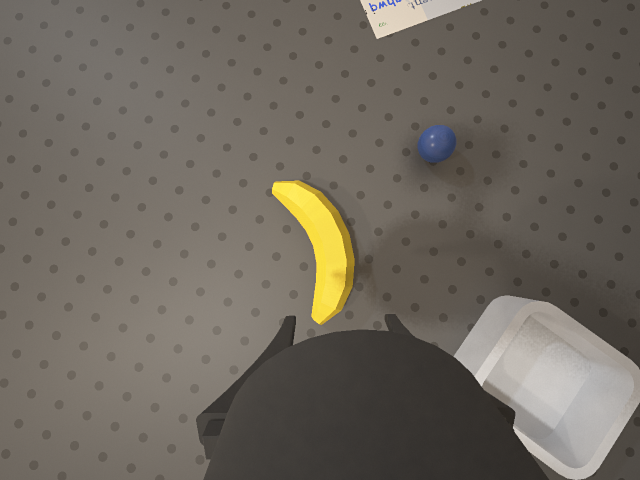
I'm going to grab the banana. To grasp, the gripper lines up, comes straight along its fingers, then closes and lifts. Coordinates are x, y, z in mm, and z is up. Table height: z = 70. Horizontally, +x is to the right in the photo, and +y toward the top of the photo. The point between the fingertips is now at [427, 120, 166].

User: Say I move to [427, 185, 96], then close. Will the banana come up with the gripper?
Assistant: No.
